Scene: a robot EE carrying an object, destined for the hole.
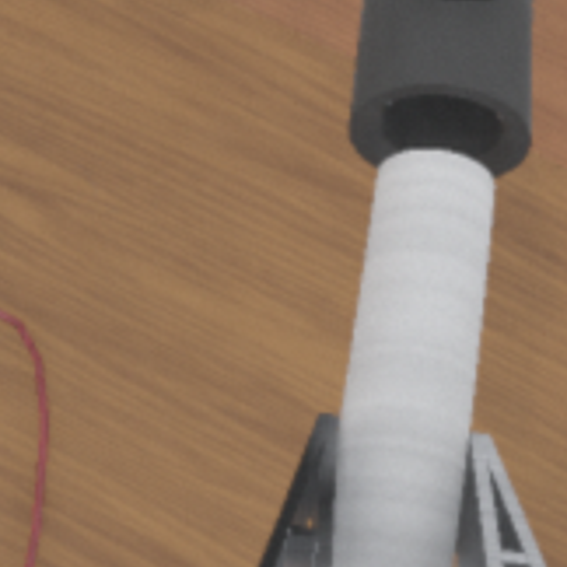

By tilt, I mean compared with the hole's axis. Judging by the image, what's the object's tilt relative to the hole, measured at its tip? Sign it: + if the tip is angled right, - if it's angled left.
2°

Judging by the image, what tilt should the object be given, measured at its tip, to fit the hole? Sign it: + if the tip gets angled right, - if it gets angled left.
-2°

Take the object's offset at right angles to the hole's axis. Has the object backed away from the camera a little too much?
No

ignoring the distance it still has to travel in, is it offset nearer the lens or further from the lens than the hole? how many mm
nearer the lens, 4.5 mm

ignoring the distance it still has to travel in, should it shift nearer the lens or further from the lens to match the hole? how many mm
further from the lens, 4.5 mm
